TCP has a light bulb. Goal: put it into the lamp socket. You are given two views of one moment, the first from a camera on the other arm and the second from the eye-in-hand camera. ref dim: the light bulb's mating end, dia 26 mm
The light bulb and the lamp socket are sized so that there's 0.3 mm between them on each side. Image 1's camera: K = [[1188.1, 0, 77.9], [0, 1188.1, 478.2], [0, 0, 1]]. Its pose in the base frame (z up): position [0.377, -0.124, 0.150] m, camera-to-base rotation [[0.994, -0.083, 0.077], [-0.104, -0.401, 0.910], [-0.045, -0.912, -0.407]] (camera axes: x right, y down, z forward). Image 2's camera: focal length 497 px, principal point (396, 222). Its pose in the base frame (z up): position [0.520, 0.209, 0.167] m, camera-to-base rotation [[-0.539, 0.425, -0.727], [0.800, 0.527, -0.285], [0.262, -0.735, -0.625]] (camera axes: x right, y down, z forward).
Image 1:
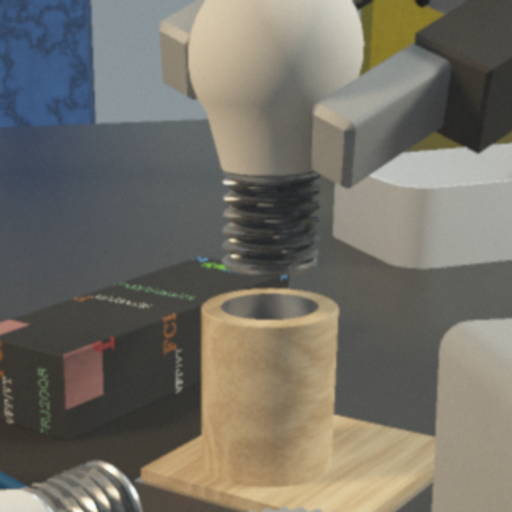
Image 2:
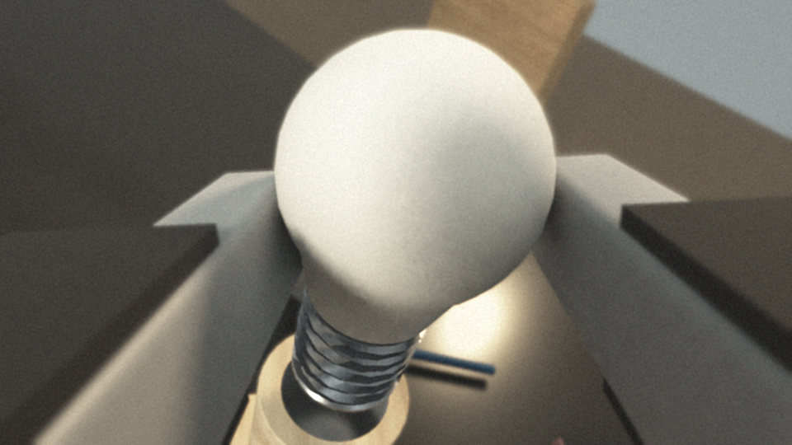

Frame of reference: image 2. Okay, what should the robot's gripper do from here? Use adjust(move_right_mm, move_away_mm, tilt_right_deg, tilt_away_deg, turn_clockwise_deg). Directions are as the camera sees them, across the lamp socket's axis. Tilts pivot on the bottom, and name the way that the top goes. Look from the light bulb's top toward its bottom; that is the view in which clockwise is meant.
adjust(-0.2, 0.0, 0, 0, 0)

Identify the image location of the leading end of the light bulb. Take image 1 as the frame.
(269, 265)

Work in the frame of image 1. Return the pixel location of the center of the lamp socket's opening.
(269, 306)

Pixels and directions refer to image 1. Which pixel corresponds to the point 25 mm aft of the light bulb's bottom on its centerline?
(271, 170)

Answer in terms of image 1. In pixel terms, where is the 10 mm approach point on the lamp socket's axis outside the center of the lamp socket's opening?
(270, 270)

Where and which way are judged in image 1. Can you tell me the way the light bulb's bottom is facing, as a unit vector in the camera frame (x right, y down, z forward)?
[0.04, 0.91, 0.41]

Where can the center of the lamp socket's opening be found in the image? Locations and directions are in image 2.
(336, 387)

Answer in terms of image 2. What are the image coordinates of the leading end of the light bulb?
(346, 361)

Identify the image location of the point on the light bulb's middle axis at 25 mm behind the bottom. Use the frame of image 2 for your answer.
(372, 290)

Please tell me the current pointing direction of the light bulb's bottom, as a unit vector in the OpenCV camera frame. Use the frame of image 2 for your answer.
[-0.26, 0.73, 0.63]

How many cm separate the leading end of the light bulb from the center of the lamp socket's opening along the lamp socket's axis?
1.14 cm

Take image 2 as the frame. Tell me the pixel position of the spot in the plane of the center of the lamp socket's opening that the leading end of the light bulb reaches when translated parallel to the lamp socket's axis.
(337, 387)

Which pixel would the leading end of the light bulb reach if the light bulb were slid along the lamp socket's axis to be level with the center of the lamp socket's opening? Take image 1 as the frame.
(268, 306)
